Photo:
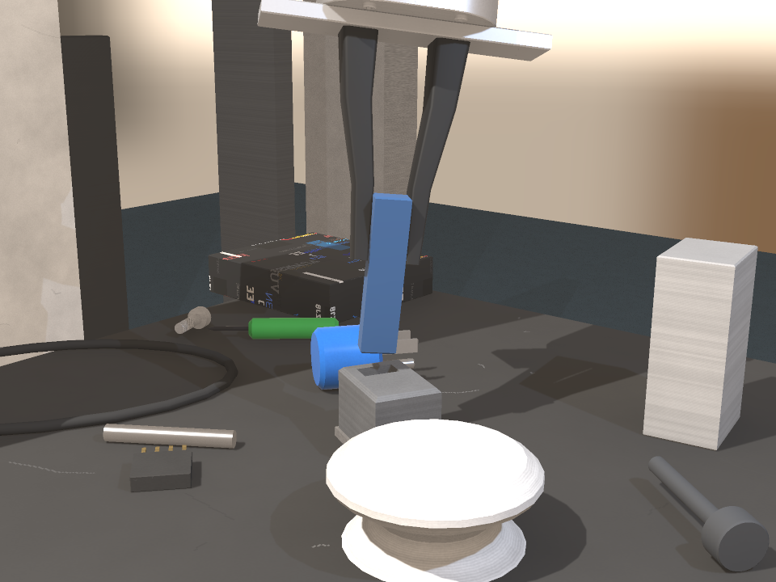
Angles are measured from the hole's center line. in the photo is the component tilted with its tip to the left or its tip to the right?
left
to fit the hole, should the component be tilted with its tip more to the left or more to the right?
right
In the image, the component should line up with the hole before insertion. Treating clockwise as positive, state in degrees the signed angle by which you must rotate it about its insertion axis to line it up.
-14°
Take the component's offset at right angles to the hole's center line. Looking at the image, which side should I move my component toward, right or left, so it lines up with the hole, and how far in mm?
Right, 0.6 mm
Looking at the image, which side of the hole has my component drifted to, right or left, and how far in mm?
Left, 0.6 mm
